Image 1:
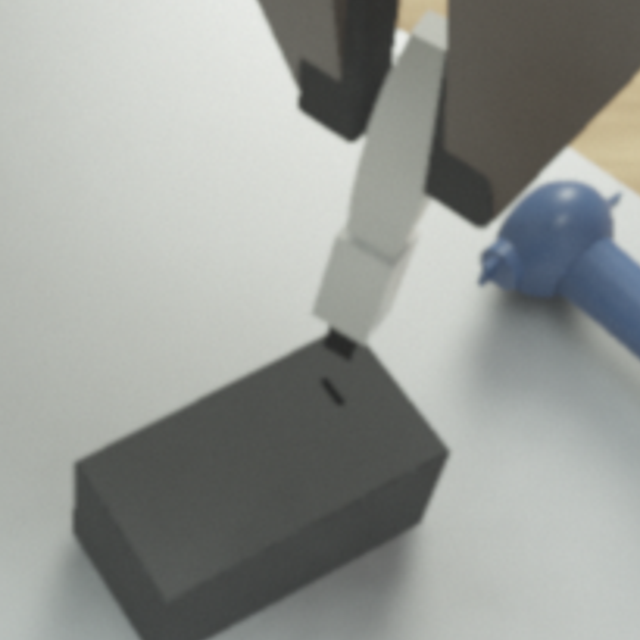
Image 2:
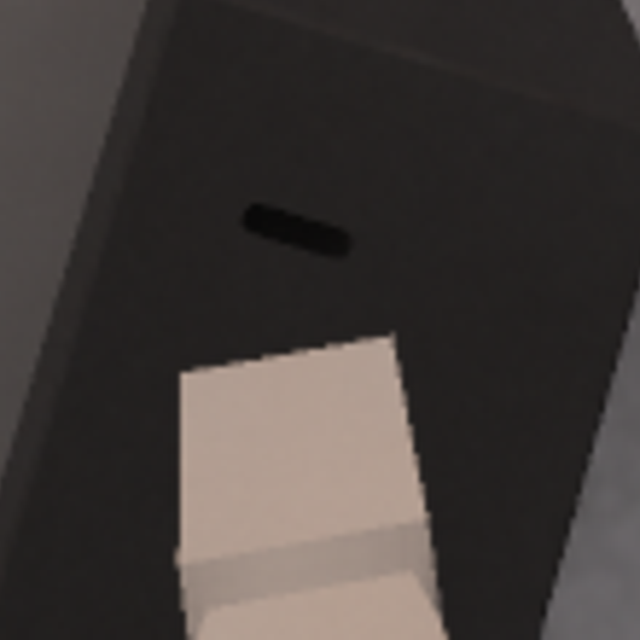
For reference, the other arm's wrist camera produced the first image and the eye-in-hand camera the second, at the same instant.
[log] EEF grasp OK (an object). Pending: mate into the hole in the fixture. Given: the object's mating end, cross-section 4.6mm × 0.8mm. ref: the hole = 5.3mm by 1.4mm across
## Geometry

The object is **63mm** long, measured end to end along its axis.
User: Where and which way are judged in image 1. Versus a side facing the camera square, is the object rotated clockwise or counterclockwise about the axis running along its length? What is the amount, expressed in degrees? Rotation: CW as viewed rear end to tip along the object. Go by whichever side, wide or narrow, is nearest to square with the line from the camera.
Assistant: clockwise, 14 deg
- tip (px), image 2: (291, 359)
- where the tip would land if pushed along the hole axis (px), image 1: (325, 395)
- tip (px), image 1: (337, 352)
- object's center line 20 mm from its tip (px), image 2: (310, 560)
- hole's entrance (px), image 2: (297, 231)
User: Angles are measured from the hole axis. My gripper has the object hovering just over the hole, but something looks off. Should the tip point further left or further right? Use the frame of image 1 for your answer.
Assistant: Further right.
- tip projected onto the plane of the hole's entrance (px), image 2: (288, 255)
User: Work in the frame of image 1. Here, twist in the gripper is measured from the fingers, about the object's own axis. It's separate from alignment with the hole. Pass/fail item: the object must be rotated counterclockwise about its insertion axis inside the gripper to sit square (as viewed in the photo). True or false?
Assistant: False
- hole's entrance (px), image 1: (332, 391)
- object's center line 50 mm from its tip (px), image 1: (420, 114)
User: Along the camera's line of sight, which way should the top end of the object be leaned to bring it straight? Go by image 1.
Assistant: Toward the camera
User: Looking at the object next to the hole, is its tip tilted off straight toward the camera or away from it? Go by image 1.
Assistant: Its tip is tilted off toward the camera.
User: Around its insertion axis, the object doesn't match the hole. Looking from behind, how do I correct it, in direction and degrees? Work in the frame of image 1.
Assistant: Clockwise by 26°
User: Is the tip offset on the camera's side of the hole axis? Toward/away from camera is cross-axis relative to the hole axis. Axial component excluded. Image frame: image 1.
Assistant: yes
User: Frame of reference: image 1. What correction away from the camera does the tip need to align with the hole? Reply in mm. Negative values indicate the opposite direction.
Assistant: 0.8
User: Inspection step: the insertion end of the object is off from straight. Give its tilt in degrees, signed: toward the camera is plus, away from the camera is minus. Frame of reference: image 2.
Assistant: -3°
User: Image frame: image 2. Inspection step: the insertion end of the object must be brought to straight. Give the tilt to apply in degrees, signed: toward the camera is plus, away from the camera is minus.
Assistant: 3°
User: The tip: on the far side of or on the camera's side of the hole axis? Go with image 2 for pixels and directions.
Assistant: far side
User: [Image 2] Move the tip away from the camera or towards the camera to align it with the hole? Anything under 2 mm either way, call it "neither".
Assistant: neither
